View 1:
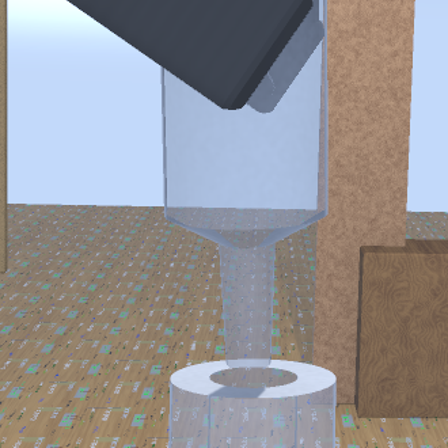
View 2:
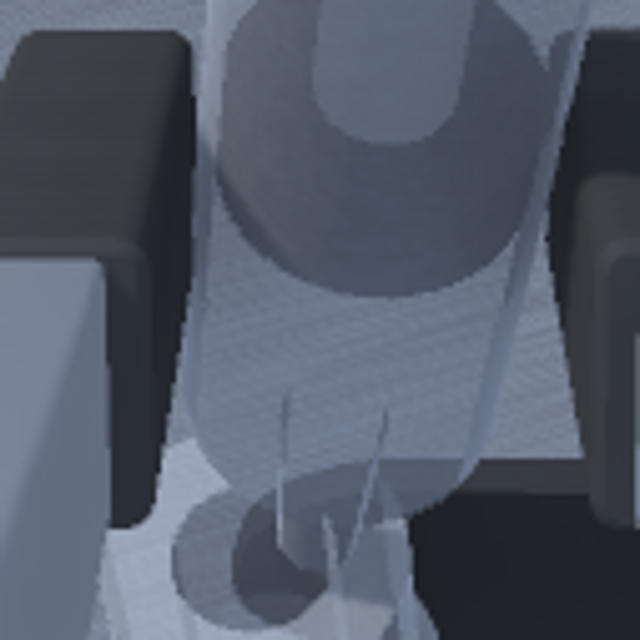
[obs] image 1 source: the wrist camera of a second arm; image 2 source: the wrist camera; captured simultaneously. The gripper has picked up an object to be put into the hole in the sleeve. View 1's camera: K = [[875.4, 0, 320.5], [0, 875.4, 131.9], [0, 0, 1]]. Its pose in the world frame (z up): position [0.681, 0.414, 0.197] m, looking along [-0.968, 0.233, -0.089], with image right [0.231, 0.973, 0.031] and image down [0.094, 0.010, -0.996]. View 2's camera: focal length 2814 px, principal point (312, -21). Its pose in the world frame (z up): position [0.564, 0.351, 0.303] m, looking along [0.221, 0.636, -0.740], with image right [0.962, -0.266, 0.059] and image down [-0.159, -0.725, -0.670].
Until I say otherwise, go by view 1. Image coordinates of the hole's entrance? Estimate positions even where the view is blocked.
(253, 376)
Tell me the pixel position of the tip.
(248, 362)
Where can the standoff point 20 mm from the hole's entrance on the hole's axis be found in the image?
(257, 190)
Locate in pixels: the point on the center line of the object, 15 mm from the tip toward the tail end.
(246, 219)
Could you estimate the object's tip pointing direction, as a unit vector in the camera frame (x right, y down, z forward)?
[0.00, 0.99, 0.10]
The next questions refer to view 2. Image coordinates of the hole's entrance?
(253, 556)
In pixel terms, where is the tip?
(316, 534)
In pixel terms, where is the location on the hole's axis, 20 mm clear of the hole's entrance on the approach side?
(219, 361)
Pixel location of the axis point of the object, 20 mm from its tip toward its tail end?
(346, 340)
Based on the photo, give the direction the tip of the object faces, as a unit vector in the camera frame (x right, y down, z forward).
[-0.07, 0.64, 0.76]
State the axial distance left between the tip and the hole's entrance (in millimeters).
2.4 mm
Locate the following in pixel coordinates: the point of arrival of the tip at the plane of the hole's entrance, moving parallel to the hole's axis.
(319, 556)
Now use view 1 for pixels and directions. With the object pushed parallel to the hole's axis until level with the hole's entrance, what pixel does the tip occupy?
(248, 385)
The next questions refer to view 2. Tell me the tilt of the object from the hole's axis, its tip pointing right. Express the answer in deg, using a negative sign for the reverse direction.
-8
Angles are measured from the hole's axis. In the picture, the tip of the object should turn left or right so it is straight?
right
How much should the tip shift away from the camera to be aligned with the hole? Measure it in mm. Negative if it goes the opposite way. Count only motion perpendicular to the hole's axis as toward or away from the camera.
0.7
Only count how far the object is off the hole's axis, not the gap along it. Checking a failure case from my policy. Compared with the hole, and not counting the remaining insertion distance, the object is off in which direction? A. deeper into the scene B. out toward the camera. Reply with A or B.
B
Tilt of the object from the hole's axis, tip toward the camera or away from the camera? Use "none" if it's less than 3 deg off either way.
none
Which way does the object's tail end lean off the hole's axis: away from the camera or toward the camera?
Toward
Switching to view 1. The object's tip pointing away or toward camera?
away
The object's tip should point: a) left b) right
a
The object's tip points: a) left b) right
b
